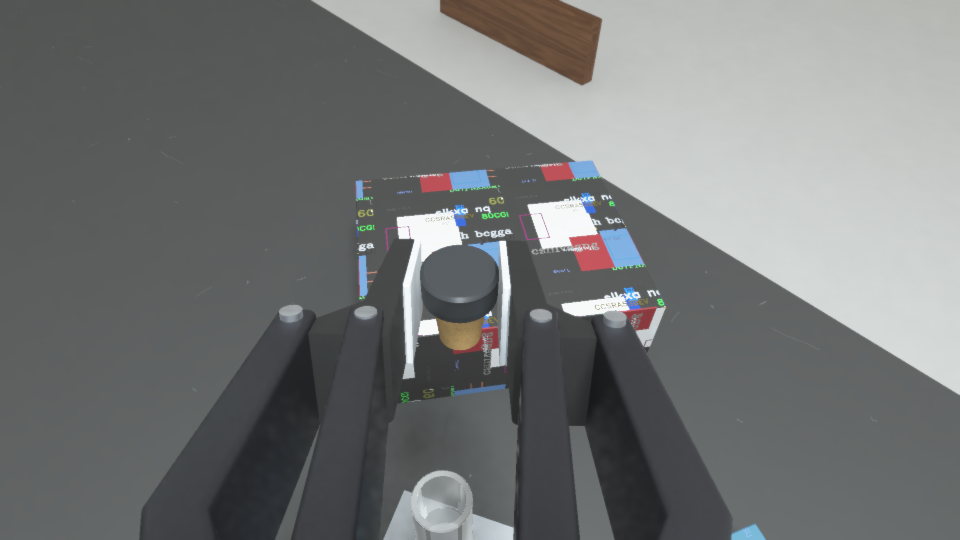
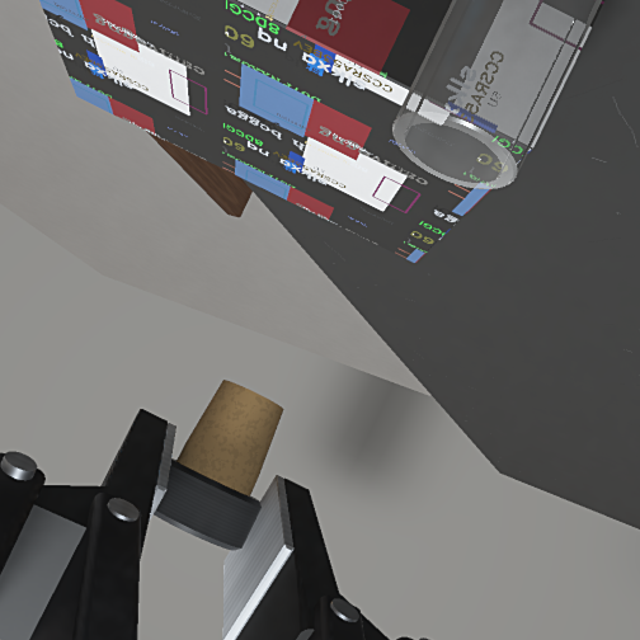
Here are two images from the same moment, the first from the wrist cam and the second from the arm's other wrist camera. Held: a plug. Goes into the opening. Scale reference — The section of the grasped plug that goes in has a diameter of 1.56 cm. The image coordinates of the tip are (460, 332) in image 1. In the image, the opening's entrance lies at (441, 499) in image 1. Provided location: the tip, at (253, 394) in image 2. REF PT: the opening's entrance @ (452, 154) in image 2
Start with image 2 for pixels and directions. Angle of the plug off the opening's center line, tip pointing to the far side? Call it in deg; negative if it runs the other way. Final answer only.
0
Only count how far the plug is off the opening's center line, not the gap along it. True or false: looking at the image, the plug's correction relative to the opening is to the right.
True
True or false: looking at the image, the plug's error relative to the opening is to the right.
False
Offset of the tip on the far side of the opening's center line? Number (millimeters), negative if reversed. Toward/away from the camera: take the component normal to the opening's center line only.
33.0
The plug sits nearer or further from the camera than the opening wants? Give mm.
Further, 33.0 mm.
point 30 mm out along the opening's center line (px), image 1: (438, 458)
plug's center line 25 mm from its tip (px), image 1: (459, 278)
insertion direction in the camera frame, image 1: [-0.02, 0.68, 0.73]
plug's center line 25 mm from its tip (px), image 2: (197, 511)
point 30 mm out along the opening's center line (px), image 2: (365, 333)
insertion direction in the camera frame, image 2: [0.43, -0.90, -0.03]
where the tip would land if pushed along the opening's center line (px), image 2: (350, 192)
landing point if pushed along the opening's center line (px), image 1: (460, 403)
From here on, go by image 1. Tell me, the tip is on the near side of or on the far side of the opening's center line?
far side
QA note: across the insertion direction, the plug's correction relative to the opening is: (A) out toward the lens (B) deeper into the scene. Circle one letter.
A
